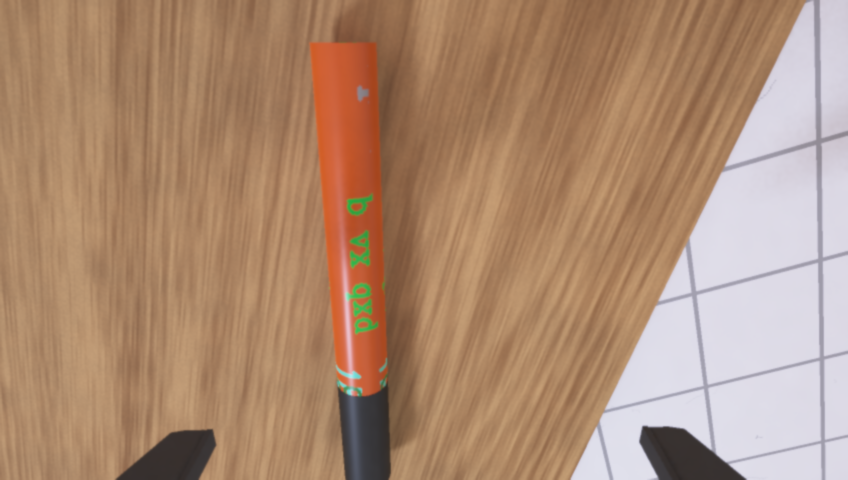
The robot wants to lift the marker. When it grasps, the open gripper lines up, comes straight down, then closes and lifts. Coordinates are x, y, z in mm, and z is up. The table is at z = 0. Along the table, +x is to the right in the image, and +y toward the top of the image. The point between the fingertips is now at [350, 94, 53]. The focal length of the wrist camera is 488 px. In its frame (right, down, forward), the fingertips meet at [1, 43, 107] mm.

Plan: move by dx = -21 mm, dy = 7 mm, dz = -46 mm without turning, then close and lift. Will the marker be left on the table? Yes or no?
No
